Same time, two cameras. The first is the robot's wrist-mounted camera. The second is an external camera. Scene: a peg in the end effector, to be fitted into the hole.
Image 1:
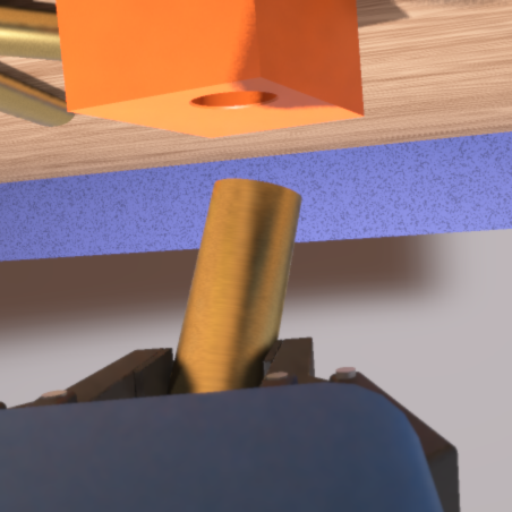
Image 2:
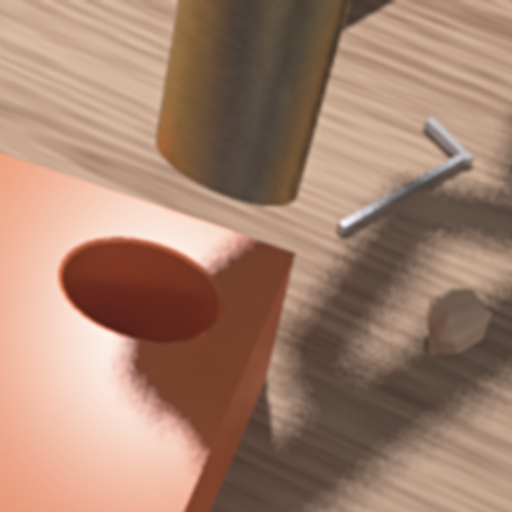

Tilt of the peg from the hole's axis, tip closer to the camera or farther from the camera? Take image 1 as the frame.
Farther
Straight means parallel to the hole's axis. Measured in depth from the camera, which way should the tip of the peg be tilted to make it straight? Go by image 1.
Toward the camera
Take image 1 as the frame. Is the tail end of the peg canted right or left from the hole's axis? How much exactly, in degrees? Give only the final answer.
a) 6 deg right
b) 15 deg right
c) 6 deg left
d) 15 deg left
d
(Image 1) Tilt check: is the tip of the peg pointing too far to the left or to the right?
right
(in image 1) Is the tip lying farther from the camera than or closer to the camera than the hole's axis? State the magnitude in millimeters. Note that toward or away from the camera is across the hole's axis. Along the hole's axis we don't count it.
13 mm closer
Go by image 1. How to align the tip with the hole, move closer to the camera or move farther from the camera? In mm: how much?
13 mm farther
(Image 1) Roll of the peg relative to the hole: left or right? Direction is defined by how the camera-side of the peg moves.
Right
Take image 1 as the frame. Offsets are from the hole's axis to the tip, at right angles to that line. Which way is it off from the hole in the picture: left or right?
Right
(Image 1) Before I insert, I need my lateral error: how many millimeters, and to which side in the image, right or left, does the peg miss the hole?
6 mm, right
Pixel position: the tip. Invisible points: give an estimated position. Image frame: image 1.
(258, 191)
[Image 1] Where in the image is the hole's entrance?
(234, 100)
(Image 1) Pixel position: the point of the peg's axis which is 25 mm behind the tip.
(244, 261)
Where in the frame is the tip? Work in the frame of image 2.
(225, 165)
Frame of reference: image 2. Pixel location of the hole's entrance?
(140, 288)
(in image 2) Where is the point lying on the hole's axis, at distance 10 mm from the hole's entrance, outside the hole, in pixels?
(140, 258)
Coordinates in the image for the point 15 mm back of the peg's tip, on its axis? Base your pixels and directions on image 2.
(243, 78)
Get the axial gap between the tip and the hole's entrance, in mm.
33
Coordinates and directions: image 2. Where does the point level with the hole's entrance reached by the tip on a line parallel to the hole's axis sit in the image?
(211, 280)
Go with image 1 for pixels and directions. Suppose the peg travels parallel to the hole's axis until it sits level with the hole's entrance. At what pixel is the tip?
(250, 91)
